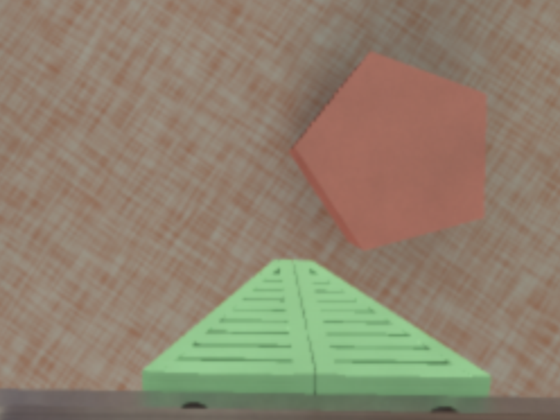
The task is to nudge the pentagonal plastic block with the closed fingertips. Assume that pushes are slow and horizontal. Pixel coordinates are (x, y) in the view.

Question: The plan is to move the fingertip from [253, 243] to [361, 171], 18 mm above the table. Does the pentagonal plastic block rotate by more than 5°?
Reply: No.
